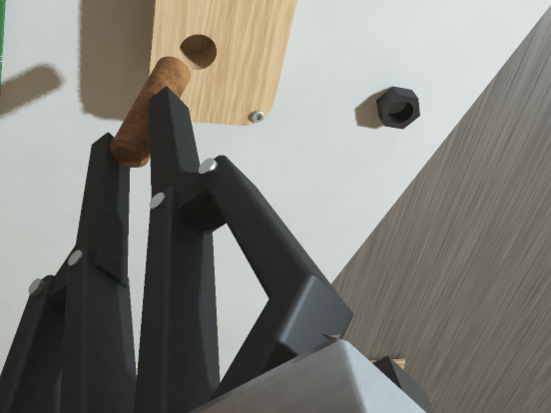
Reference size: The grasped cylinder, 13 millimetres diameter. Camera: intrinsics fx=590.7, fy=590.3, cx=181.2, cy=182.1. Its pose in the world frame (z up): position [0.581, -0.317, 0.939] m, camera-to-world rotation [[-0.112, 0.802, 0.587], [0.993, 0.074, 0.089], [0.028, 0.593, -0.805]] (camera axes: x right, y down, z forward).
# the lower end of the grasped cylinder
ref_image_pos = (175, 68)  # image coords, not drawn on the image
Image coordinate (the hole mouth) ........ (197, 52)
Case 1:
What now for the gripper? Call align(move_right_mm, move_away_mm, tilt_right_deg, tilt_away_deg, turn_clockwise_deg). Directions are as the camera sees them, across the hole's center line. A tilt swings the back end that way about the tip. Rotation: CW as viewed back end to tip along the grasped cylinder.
align(8.8, 1.7, 23, -15, 0)

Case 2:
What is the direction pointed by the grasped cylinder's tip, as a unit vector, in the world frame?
[-0.31, 0.33, -0.89]

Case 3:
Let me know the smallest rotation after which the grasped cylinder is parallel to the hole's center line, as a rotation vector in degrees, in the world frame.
[-20, -18, 0]

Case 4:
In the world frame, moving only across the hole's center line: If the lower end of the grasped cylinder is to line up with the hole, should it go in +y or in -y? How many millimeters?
+y, 8.9 mm

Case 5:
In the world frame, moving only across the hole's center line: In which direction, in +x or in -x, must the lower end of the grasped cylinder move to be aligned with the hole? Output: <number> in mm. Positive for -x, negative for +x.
0.0
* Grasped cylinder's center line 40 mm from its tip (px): (131, 148)
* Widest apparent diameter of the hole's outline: 38 px
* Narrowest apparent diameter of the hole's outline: 35 px
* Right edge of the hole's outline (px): (216, 50)
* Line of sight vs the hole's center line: 24°
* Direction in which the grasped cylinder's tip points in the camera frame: [0.34, -0.75, 0.57]

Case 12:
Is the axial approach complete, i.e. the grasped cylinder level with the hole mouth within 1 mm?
No
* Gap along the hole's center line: 15.3 mm
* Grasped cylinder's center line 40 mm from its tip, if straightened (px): (177, 125)
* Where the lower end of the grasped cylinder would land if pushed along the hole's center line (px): (174, 50)
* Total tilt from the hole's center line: 27°
